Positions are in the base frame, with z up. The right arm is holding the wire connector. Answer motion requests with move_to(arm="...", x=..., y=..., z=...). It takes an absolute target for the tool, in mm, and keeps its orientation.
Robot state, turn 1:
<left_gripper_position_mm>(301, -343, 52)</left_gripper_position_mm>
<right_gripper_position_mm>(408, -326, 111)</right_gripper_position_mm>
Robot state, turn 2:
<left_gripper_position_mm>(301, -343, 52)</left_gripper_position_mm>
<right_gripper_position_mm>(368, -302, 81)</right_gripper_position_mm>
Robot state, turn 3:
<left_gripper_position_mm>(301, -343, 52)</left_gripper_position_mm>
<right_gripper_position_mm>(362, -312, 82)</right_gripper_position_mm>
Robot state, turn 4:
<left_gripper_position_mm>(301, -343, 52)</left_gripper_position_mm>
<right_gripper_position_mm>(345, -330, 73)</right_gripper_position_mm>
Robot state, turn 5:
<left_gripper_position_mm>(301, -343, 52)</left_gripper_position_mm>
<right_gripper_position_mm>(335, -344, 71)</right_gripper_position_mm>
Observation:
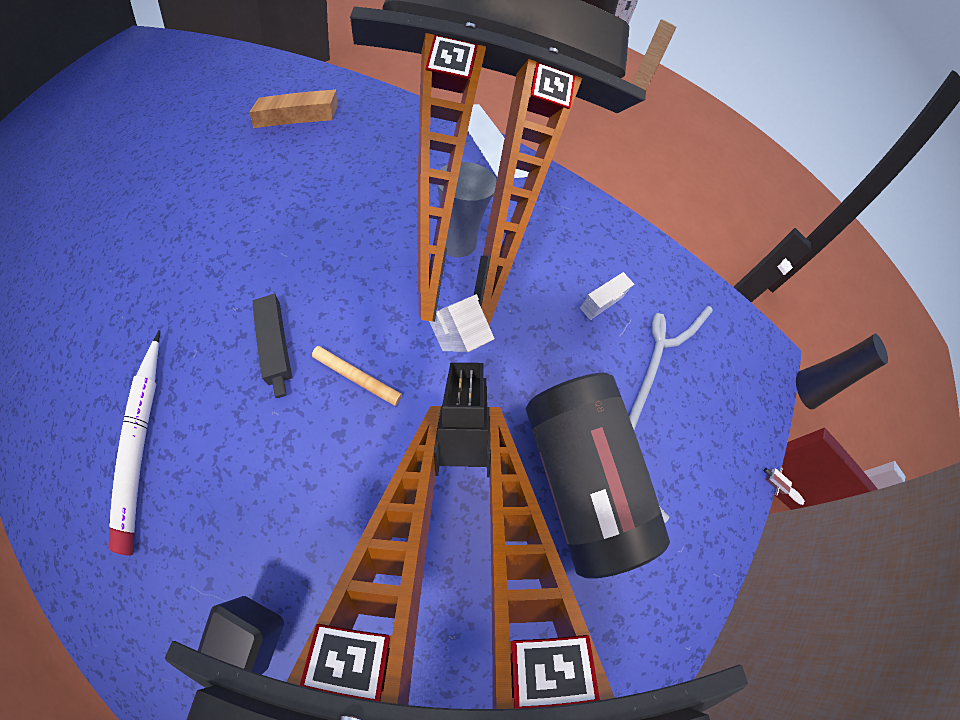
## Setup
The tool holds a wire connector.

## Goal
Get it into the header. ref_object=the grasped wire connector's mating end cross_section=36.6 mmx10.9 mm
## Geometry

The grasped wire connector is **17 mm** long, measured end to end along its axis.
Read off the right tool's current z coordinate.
71 mm
